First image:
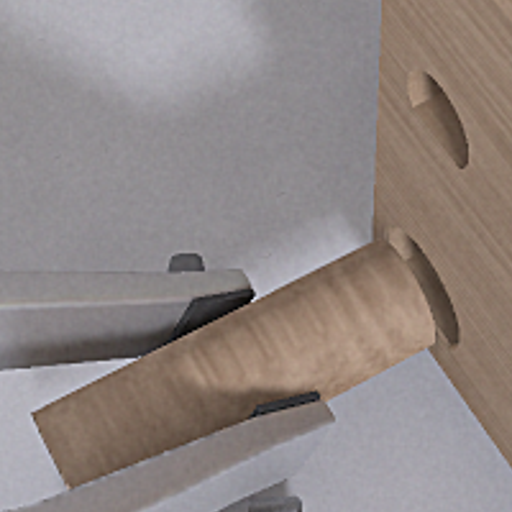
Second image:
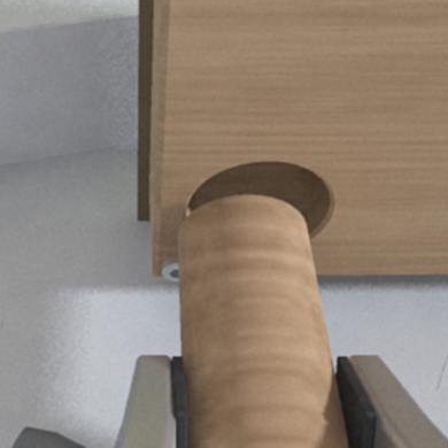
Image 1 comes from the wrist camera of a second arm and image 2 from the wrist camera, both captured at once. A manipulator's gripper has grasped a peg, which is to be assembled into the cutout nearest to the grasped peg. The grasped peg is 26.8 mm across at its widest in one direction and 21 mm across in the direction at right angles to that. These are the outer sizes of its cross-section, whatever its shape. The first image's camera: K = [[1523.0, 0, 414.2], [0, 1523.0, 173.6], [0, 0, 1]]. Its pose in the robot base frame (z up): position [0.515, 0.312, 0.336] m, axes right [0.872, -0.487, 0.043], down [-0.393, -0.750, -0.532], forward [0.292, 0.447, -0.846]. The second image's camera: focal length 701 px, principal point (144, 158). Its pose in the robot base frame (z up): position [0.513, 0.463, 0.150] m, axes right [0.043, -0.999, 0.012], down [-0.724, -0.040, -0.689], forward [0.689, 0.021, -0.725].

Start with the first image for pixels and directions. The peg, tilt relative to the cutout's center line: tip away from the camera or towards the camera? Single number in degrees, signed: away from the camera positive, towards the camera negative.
-1
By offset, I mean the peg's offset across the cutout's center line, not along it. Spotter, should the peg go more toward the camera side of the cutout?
Yes
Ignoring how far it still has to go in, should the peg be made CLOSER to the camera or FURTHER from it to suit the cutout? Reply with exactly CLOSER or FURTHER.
CLOSER
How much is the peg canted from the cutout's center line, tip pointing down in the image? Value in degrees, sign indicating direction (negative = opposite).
+1
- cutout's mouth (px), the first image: (421, 287)
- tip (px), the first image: (404, 292)
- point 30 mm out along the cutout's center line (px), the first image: (303, 352)
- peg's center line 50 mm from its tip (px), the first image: (204, 395)
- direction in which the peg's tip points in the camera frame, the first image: [0.85, -0.42, 0.31]
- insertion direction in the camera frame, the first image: [0.84, -0.44, 0.32]
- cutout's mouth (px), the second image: (258, 212)
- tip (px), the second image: (241, 236)
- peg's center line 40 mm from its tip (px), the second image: (262, 427)
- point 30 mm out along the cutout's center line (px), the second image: (280, 346)
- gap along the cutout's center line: 2.2 mm
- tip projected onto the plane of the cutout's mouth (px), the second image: (240, 228)
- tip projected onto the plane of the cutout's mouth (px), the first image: (412, 287)
